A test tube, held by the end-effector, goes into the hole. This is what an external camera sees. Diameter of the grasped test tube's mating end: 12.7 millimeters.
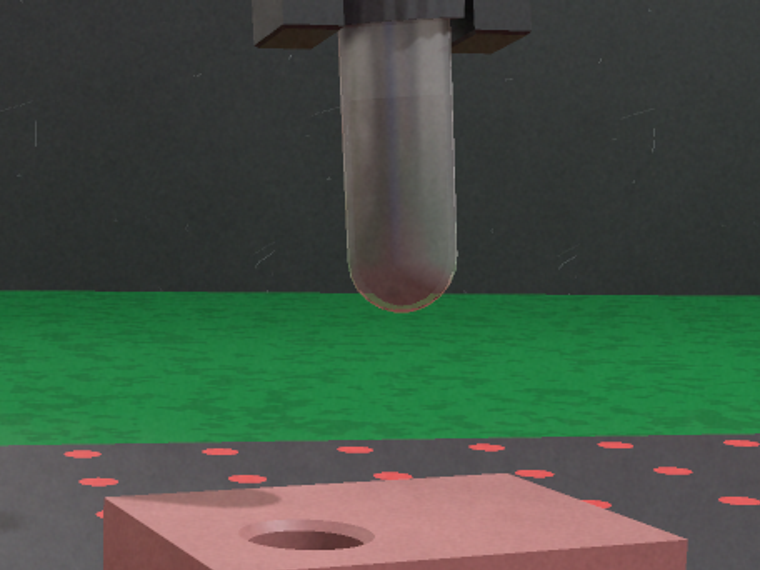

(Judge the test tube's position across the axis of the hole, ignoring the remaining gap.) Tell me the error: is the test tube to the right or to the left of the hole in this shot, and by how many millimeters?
To the right, 10.4 millimeters
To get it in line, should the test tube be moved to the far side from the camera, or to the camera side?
To the camera side, 11.7 mm.
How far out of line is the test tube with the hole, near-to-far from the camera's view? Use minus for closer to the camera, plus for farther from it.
+11.7 mm
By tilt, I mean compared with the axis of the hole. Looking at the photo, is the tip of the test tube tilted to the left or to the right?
To the right.
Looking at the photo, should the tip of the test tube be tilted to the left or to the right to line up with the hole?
To the left.
